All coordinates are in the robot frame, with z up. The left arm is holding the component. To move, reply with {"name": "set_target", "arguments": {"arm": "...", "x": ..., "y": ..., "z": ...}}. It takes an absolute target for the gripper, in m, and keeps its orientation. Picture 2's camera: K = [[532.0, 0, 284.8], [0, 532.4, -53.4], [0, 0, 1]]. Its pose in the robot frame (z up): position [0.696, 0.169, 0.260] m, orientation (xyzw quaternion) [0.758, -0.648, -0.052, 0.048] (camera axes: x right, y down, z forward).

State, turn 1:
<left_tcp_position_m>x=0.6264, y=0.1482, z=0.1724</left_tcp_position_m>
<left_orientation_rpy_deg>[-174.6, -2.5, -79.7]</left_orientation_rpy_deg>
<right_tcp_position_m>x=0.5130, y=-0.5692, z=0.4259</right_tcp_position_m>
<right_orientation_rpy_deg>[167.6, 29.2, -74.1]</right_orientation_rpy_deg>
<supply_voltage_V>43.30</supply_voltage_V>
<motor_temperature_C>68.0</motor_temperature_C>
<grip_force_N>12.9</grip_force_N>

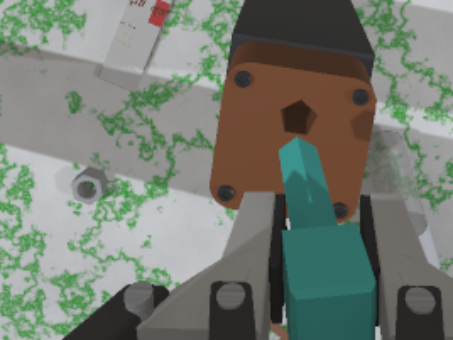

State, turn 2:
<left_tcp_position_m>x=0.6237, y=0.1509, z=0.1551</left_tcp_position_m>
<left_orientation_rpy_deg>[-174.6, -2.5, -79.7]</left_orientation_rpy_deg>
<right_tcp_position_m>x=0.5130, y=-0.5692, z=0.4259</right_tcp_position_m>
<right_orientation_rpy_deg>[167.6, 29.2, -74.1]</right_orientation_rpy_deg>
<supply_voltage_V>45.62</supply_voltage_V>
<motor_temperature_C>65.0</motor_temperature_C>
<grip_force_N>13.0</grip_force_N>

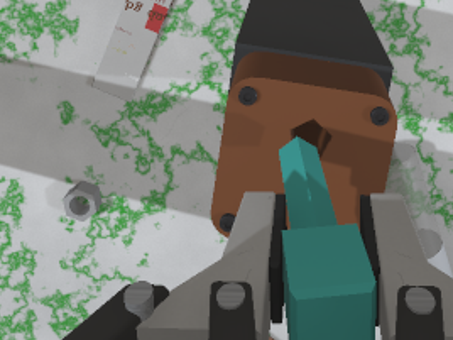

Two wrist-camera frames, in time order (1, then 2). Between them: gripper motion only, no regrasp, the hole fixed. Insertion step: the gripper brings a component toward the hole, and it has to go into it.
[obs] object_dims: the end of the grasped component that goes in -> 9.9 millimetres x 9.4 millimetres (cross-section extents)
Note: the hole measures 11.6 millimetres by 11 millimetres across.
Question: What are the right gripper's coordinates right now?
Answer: x=0.5130, y=-0.5692, z=0.4259

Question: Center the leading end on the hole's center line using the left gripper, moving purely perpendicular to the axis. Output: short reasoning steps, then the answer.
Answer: Now at x=0.6237, y=0.1509, z=0.1551
Move by x=0.0002, y=-0.0035, z=0.0000
x: 0.6237 + 0.0002 = 0.6239
y: 0.1509 - 0.0035 = 0.1474
z: 0.1551 + 0.0000 = 0.1551
=> {"name": "set_target", "arguments": {"arm": "left", "x": 0.6239, "y": 0.1474, "z": 0.1551}}

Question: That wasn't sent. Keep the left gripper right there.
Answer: {"name": "set_target", "arguments": {"arm": "left", "x": 0.6237, "y": 0.1509, "z": 0.1551}}
